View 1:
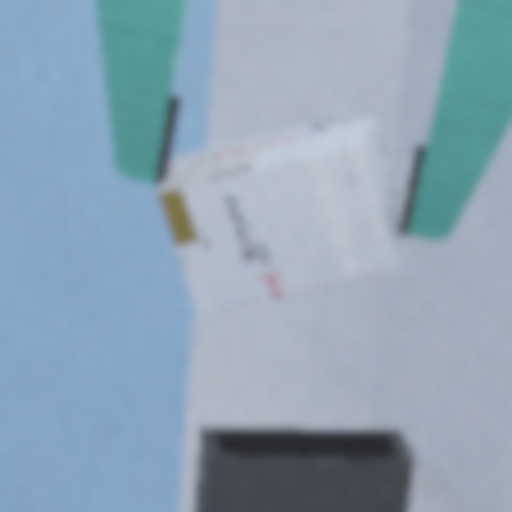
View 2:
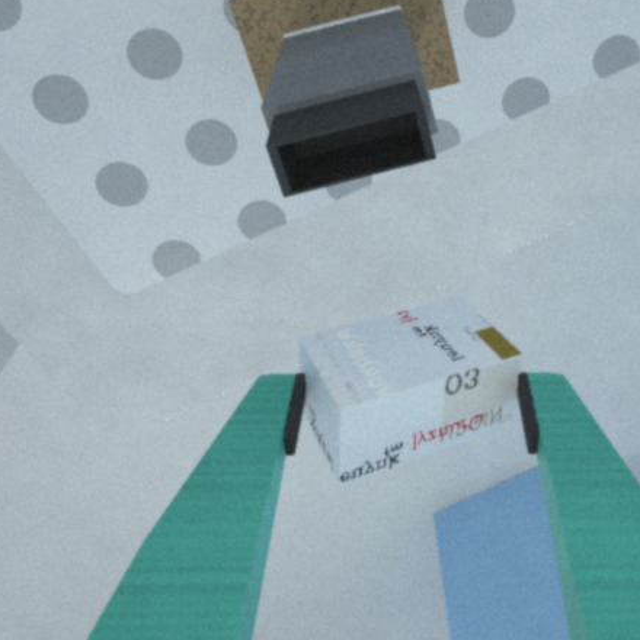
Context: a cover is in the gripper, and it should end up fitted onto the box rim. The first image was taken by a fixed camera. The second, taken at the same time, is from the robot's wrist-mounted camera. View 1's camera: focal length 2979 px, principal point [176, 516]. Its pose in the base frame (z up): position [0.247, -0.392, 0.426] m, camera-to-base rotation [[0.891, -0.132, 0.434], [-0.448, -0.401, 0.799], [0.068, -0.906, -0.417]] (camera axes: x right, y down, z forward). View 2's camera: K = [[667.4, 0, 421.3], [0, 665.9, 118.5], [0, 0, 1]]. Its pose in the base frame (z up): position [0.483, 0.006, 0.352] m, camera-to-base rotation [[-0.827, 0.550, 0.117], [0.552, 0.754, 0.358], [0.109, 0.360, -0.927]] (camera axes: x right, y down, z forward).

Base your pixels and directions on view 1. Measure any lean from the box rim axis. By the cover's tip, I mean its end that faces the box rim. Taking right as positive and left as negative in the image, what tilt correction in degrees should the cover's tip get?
-21°

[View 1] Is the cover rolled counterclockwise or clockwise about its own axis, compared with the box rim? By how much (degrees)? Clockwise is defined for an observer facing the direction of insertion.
Clockwise, 17°

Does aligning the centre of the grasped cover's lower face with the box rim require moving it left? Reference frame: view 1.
No

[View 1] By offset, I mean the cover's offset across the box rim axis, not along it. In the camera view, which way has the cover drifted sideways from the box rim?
To the left

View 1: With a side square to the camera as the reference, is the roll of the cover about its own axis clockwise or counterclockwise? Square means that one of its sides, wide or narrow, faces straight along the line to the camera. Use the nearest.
Clockwise

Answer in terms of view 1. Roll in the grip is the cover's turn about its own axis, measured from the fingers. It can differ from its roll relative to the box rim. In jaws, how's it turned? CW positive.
+2°

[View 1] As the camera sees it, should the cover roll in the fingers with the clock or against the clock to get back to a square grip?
against the clock

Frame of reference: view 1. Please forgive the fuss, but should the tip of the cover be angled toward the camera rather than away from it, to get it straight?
Yes

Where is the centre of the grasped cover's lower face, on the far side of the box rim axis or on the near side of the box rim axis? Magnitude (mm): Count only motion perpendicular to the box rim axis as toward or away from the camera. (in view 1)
Far side, 45.6 mm
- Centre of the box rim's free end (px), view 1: [306, 443]
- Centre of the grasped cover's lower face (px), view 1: [304, 273]
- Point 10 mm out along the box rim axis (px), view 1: [310, 395]
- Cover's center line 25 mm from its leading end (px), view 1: [269, 161]
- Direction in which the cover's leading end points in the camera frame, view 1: [0.30, 0.85, 0.42]
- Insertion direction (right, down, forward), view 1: [-0.07, 0.91, 0.42]
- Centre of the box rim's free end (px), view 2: [352, 152]
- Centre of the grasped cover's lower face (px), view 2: [383, 347]
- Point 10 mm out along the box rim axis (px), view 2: [353, 169]
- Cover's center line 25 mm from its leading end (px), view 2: [431, 410]
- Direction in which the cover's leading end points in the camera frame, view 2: [-0.46, -0.25, 0.85]
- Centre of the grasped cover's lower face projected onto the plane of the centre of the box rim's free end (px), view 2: [380, 302]
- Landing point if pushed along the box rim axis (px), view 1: [296, 355]

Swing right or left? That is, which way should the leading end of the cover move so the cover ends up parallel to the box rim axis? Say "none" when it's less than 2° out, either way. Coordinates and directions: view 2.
Right
